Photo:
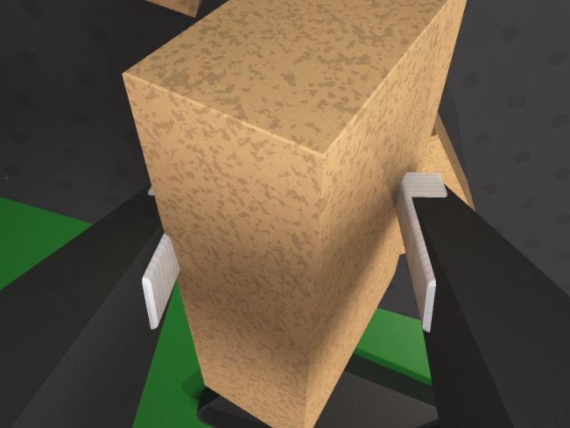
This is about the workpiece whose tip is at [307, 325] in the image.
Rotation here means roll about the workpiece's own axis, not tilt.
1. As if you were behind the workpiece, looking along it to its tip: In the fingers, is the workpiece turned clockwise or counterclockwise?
clockwise
